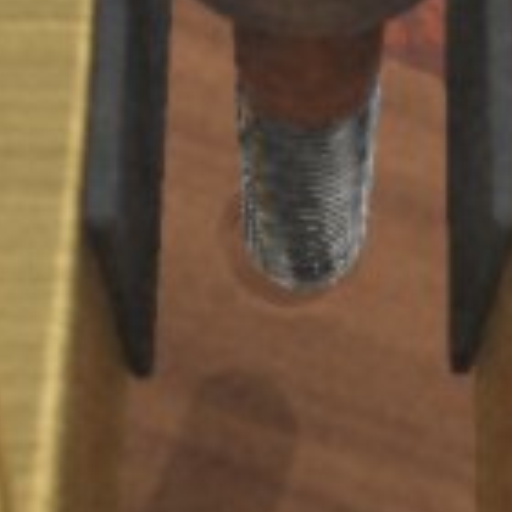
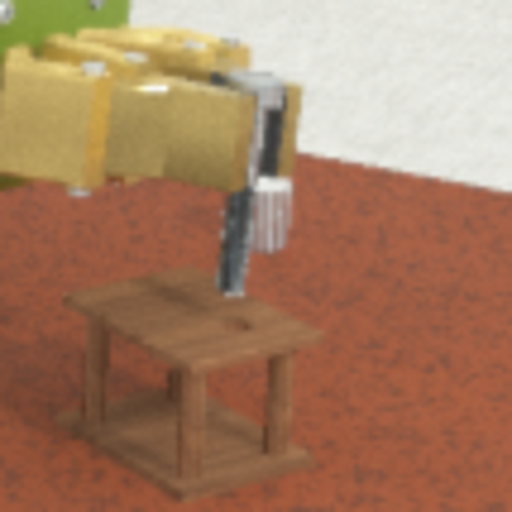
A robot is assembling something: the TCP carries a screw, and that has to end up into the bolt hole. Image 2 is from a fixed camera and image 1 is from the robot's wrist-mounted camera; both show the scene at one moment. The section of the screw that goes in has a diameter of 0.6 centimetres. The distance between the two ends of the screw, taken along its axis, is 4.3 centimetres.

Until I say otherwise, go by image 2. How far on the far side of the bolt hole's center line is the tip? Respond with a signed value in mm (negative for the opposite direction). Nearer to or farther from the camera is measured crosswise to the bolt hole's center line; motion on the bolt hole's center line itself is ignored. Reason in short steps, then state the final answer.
Image 2: tip at [229, 290], bolt hole at [233, 322]
Image 1: tip at [305, 233], bolt hole at [289, 244]
Let g be the gap along the axis, d the offset away from image 2's camera, and s the offset to the right in image 2
s ≈ -1.3 mm
In image 2 it looks 6.2 mm out along the axis: 0.92 g + 0.38 d = 6.2
In image 1 it looks 0.8 mm out along the axis: 0.32 g - 0.71 d + 0.63 s = 0.8
Solving: g = 6.5 mm, d = 0.6 mm
Answer: +0.6
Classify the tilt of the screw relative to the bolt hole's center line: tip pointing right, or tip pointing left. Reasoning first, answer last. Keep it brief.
Tip at [229, 290]
30 mm back along its center line: [247, 142]
If it were straight, that would be at [238, 146]
The difference has a component of 8.6 px right
At about 5.26 px/mm, that's 8.6 / 5.26 = 1.6 mm
Its rear end leans asin(1.6 / 30) = 3° that way, so its tip points left
Answer: left
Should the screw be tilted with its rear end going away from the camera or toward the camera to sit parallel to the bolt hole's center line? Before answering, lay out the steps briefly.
If it were straight, the screw would be seen about 68° from end-on
It's seen about 75° from end-on
Its rear end leans 75 - 68 = 7° away from the camera, so its tip points toward the camera
Answer: toward
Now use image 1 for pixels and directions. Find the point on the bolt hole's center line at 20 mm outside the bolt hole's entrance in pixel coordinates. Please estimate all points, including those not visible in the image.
[344, 106]
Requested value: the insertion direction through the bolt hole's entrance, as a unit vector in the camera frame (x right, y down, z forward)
[-0.25, 0.43, 0.87]
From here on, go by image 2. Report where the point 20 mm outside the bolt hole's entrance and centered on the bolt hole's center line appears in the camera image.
[240, 227]
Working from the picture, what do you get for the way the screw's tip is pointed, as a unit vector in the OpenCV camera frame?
[-0.08, 0.97, 0.22]
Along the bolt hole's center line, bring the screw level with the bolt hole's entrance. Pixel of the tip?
[227, 320]
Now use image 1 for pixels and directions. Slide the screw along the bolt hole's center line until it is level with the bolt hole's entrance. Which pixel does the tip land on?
[289, 271]
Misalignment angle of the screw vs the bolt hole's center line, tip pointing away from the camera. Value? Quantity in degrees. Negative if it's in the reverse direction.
+3
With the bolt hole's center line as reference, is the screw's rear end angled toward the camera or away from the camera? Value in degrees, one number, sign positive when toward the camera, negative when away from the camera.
+3
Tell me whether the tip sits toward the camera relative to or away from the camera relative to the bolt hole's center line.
toward
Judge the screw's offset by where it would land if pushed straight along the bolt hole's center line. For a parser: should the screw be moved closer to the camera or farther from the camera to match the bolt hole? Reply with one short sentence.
It should be moved farther from the camera.
